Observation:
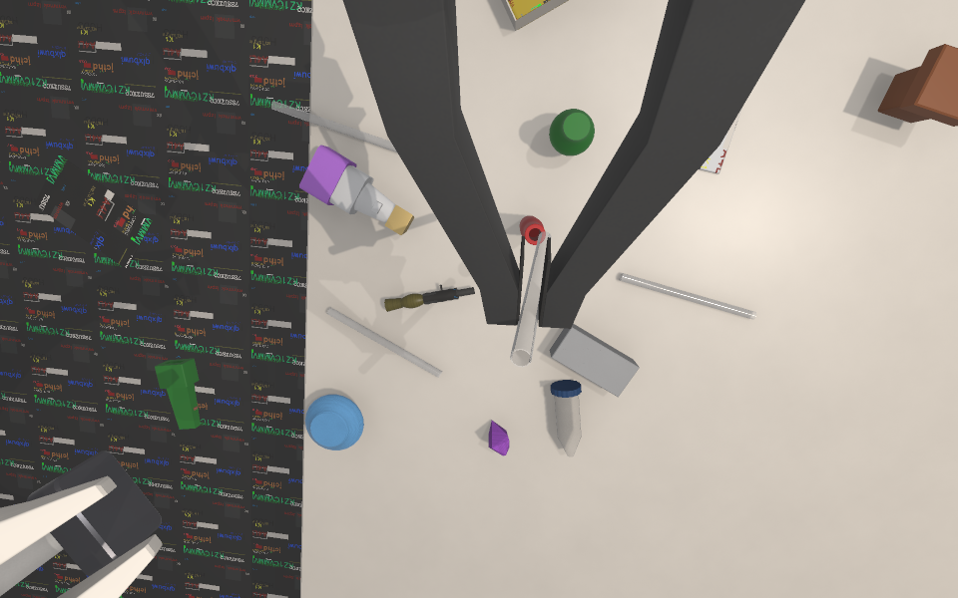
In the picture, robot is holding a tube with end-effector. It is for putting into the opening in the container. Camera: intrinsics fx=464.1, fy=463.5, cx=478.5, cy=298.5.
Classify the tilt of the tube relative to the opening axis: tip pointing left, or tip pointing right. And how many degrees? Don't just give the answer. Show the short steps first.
Tip at (544, 237)
50 mm back along its center line: (536, 278)
If it were straight, that would be at (552, 246)
The difference has a component of 14.6 px left
At about 2.53 px/mm, that's 14.6 / 2.53 = 5.8 mm
Its tail end leans asin(5.8 / 50) = 7° that way, so its tip points right
So: Right, 7°
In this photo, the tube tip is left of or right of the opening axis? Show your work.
Tip at (544, 237), opening at (535, 234)
Gap along the axis ≈ 29.6 mm
Pushed straight in, it lands at (541, 233)
Its miss has a component of 6.4 px right
Scale that way ≈ 1.8 px/mm
Offset = 6.4 / 1.8 = 3.6 mm
So: Right
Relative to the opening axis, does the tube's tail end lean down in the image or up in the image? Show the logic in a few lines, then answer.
Tip at (544, 237)
50 mm back along its center line: (536, 278)
If it were straight, that would be at (552, 246)
The difference has a component of 32.2 px down in the image
At about 2.5 px/mm, that's 32.2 / 2.5 = 12.9 mm
Its tail end leans asin(12.9 / 50) = 15° that way, so its tip points up in the image
So: Down
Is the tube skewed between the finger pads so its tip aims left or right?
Right
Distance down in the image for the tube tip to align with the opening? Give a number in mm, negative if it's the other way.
0.4
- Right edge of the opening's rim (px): (541, 234)
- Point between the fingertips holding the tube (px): (528, 315)
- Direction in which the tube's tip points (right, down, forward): [0.19, -0.44, 0.88]
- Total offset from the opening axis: 3.6 mm
